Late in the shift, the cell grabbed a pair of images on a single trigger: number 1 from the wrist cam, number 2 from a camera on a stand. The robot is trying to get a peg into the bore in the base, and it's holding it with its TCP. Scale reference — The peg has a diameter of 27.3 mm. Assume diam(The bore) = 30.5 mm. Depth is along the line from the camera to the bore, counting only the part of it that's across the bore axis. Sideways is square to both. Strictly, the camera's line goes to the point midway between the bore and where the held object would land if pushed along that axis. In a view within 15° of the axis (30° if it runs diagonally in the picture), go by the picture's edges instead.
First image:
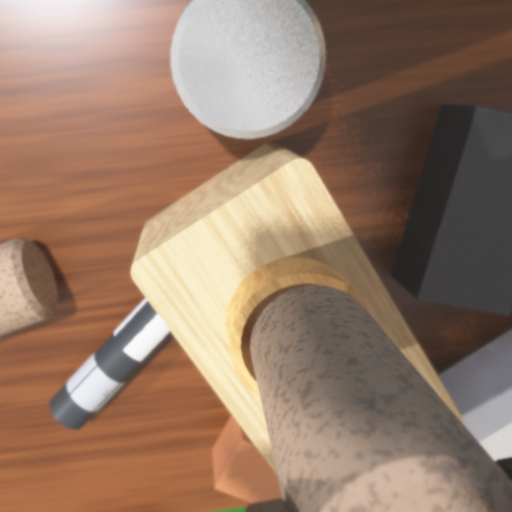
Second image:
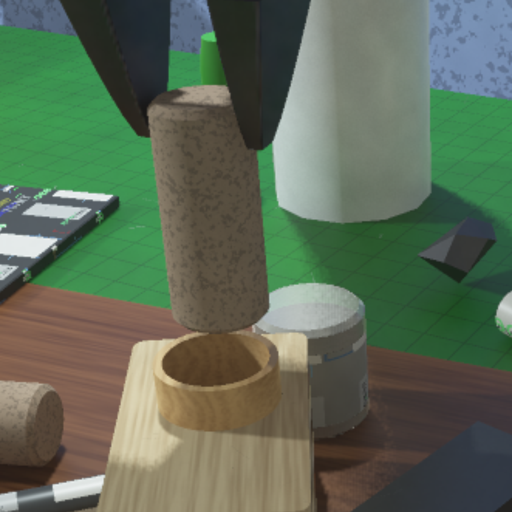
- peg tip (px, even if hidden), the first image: (310, 341)
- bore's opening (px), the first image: (302, 342)
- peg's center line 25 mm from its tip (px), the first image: (339, 399)
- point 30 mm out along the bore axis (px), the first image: (335, 412)
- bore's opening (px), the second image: (215, 358)
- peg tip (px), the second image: (221, 315)
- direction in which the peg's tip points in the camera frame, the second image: [0.03, 0.89, 0.46]
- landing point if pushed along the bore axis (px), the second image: (225, 349)
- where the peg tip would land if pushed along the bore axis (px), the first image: (300, 321)
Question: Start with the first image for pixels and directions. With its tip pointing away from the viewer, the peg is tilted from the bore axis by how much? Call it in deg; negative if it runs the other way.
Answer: 2.2
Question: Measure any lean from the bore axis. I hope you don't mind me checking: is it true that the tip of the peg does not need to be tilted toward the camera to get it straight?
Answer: No
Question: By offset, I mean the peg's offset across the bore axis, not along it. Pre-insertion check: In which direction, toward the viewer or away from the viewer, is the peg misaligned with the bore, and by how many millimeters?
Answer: Toward the viewer, 5 mm
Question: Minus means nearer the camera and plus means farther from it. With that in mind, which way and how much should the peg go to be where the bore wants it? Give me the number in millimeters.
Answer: +5 mm
